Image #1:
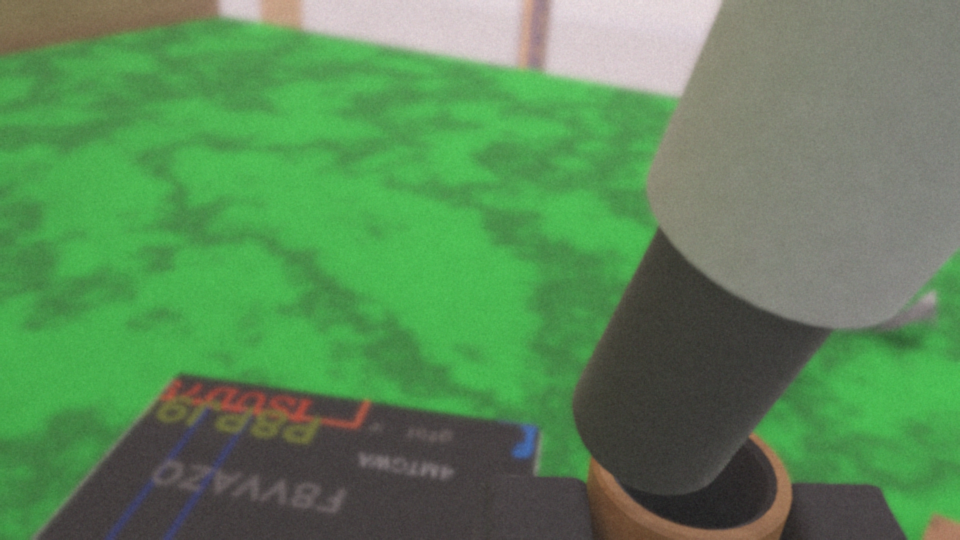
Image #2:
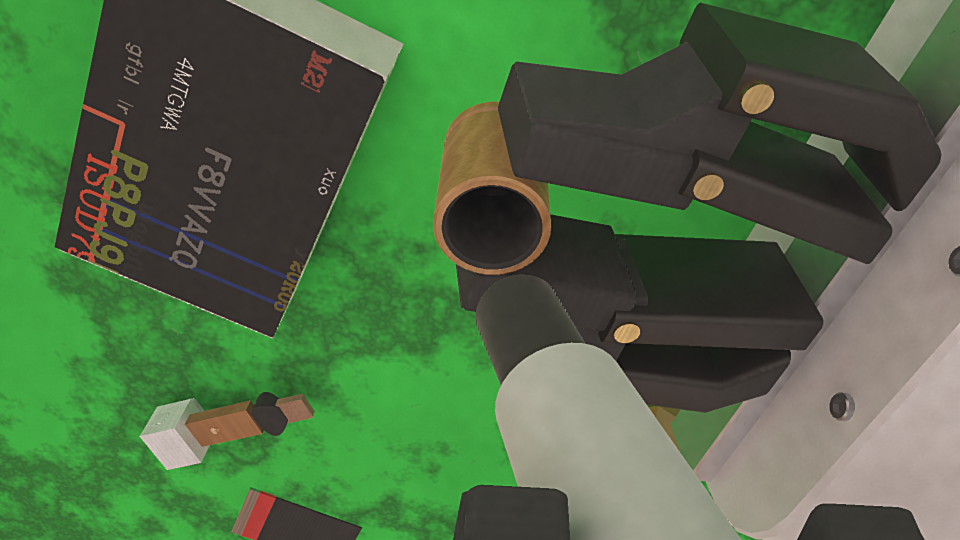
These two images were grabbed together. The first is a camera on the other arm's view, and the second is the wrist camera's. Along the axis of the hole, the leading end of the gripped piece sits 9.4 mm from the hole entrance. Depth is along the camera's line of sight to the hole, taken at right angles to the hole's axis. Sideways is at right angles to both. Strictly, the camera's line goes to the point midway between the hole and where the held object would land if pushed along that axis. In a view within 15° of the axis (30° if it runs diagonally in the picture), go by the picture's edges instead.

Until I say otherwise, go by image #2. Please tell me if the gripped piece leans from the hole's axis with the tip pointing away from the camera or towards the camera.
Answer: Away
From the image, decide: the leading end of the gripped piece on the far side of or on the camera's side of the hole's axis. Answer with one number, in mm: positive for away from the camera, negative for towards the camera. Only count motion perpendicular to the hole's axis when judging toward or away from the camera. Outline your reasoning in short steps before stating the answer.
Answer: Image #2: tip at [515, 310], hole at [492, 228]
Image #1: tip at [646, 426], hole at [690, 464]
Let g be the gap along the axis, d the offset away from image #2's camera, and s the offset to the right in image #2
s ≈ 3.7 mm
In image #2 it looks 11.9 mm out along the axis: 0.55 g + 0.83 d - 0.02 s = 11.9
In image #1 it looks 1.7 mm out along the axis: 0.75 g - 0.42 d - 0.51 s = 1.7
Solving: g = 9.4 mm, d = 8.2 mm
=> 8.2
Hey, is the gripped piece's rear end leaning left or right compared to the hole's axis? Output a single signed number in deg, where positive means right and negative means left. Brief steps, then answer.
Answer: Tip at [515, 310]
30 mm back along its center line: [582, 444]
If it were straight, that would be at [517, 469]
The difference has a component of 64.6 px right
At about 8.53 px/mm, that's 64.6 / 8.53 = 7.6 mm
Its rear end leans asin(7.6 / 30) = 15° that way, so its tip points left
=> 15
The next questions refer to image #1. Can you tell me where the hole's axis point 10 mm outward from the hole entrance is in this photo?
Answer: [713, 377]
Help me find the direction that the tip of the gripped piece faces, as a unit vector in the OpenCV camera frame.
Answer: [-0.24, 0.71, 0.67]
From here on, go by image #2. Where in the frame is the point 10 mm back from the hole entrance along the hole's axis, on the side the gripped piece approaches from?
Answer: [490, 267]
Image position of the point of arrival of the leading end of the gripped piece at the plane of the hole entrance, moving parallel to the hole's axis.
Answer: [515, 272]
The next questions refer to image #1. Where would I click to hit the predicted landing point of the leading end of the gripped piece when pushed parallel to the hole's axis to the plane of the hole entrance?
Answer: [627, 511]
